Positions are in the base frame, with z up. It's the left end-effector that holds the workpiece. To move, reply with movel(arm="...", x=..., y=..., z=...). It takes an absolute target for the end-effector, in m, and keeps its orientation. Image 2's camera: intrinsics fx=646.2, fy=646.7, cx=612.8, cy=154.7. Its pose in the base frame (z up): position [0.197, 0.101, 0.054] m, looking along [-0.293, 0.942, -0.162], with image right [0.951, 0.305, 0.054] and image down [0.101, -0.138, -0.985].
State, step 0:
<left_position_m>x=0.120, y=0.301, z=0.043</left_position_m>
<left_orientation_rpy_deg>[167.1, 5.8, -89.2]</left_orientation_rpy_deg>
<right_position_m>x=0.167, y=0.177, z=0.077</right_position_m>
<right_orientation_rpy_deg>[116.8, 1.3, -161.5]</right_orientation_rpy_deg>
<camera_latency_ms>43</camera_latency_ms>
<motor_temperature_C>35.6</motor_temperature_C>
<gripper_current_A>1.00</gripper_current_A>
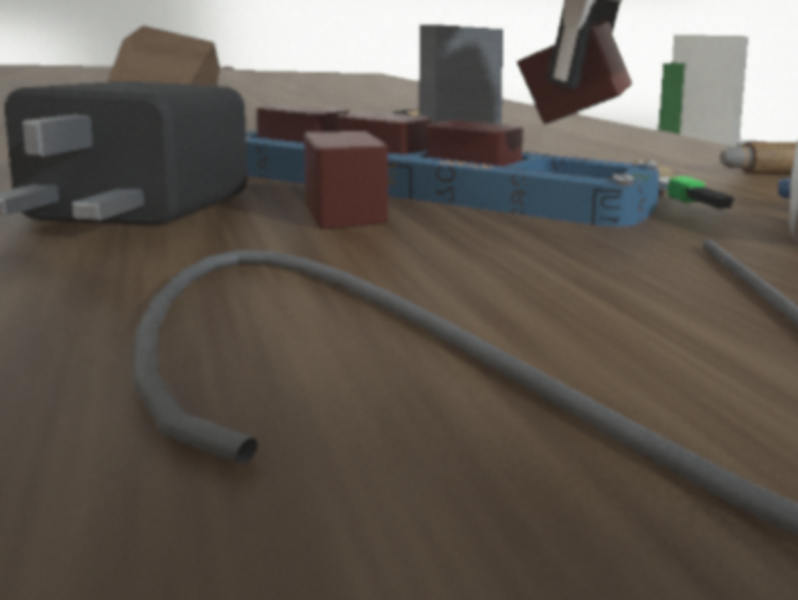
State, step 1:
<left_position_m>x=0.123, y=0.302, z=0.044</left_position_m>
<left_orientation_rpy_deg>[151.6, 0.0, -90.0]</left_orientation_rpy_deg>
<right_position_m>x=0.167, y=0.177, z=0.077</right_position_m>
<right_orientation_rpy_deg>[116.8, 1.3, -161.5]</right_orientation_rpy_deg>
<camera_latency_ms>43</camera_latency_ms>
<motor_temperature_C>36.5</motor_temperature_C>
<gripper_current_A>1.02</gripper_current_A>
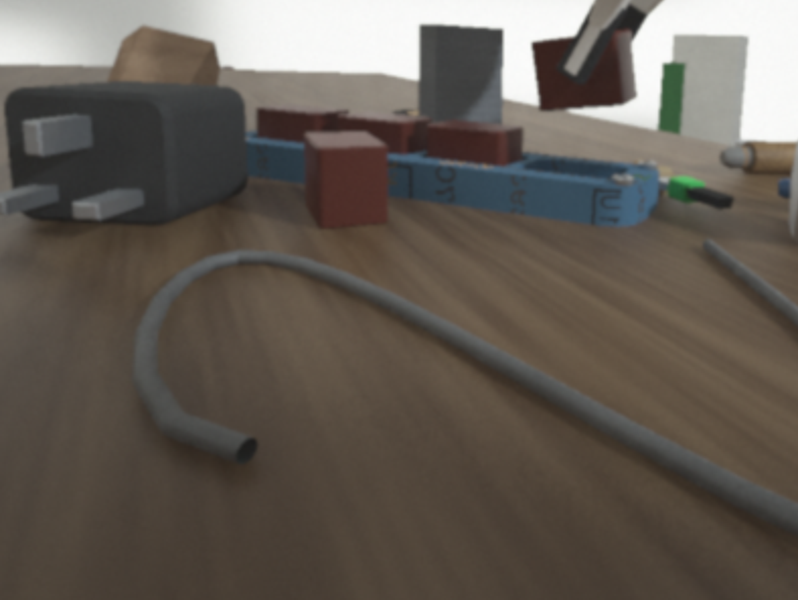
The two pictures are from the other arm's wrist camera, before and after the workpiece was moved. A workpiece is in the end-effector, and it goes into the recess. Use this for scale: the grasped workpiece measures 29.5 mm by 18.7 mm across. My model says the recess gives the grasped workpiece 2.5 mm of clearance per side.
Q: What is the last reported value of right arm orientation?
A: [116.8, 1.3, -161.5]
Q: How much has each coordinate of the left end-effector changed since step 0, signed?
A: x=0.003, y=0.001, z=0.001
